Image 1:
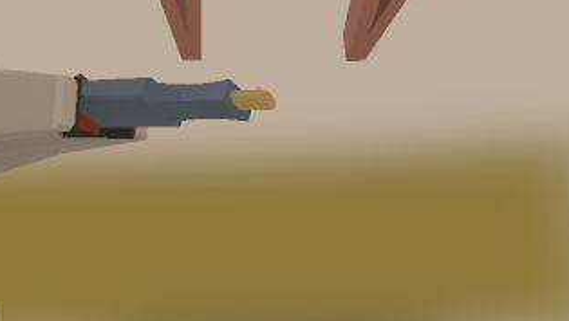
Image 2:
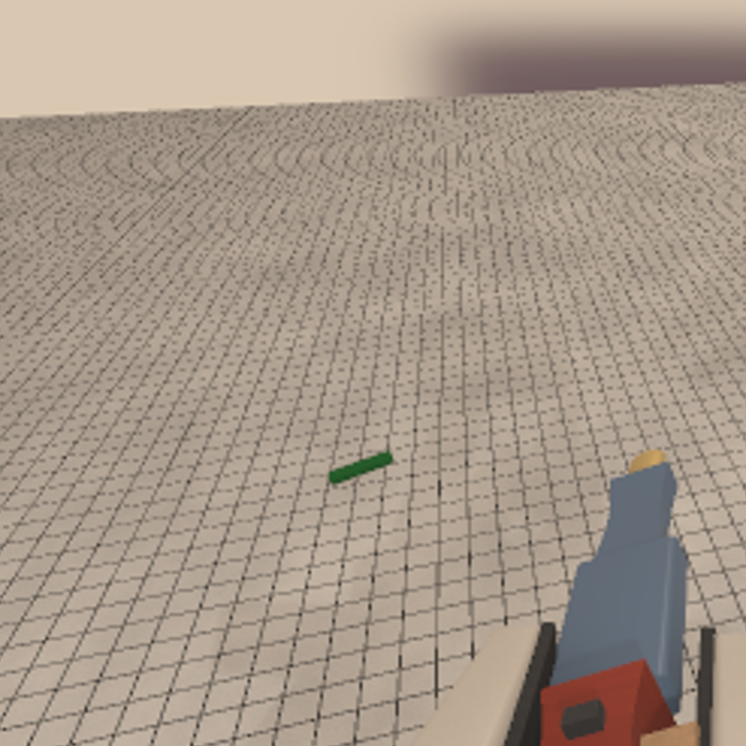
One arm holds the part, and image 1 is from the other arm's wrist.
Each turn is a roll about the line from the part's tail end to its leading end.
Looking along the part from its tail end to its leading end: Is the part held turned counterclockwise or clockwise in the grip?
Counterclockwise
